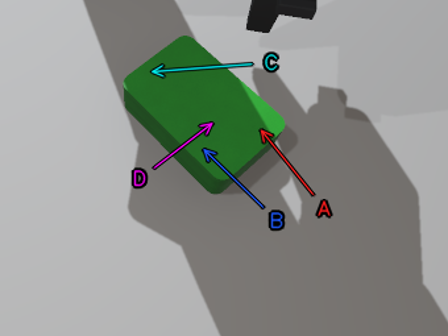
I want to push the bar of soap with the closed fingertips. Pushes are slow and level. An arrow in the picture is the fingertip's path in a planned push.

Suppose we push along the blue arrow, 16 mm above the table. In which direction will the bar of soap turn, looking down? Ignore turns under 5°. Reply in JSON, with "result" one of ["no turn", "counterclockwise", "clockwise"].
{"result": "clockwise"}
